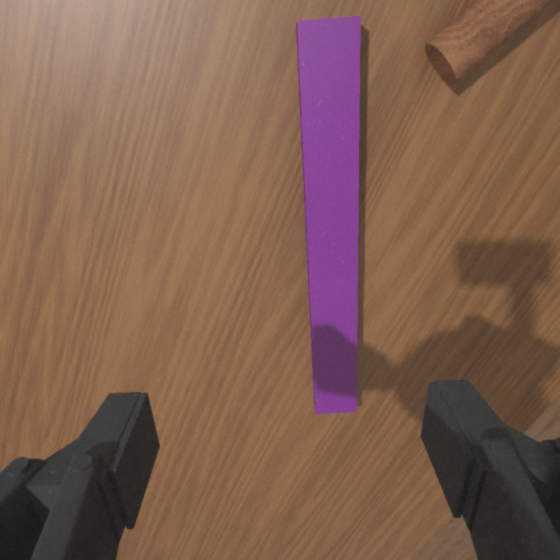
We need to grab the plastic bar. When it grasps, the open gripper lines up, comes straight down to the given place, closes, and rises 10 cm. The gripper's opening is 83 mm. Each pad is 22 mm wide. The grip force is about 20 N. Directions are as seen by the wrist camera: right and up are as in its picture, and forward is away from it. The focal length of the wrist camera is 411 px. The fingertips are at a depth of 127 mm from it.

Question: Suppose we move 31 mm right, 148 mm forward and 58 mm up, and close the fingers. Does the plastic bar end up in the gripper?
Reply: Yes.

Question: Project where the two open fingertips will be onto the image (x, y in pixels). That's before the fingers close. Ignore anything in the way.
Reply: [268, 258] and [392, 253]

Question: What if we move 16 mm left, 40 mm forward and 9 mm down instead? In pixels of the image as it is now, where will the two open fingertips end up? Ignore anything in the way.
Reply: [145, 408] and [350, 400]

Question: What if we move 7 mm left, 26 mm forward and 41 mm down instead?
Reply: [157, 505] and [380, 497]

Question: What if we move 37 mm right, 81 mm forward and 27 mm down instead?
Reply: [276, 418] and [440, 412]

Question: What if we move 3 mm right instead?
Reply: [165, 420] and [435, 410]

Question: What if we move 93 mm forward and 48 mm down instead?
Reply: [207, 451] and [362, 445]

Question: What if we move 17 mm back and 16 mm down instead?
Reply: [135, 498] and [445, 487]

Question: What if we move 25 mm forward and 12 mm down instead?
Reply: [175, 429] and [400, 421]

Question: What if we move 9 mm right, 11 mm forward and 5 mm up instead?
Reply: [192, 392] and [440, 383]
